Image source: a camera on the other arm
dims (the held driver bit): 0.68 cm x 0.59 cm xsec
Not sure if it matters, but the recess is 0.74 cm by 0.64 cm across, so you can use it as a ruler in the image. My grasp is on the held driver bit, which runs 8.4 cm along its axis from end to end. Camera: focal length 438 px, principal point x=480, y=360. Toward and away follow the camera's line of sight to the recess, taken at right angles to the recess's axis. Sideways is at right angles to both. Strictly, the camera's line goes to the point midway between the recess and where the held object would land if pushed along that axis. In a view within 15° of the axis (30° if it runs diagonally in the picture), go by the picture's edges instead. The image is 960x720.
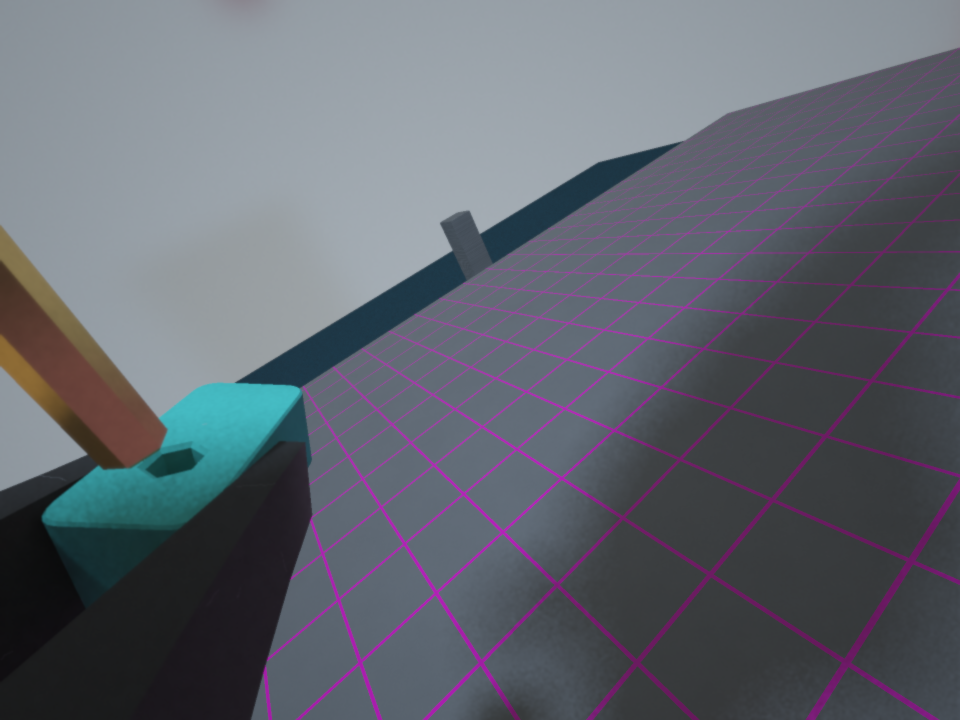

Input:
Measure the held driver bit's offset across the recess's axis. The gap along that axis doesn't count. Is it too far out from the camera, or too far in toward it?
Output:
Too far in toward the camera, 13 mm.
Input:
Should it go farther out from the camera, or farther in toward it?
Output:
Farther out from the camera, 13 mm.
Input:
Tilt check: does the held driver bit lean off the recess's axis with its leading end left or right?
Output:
Right
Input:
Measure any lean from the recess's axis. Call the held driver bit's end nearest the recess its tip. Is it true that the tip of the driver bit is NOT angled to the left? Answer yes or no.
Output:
yes
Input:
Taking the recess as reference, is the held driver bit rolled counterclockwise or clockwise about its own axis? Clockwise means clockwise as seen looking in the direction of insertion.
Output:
Counterclockwise
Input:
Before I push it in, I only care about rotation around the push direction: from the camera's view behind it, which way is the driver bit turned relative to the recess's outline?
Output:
Counterclockwise
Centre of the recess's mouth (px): x=174, y=458
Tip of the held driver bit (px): x=139, y=451
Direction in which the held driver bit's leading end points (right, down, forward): [0.22, 0.82, 0.53]
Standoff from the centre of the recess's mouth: 10 mm
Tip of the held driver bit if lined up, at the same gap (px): x=156, y=398
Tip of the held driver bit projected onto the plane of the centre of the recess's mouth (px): x=162, y=519
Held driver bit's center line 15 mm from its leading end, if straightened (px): x=96, y=326
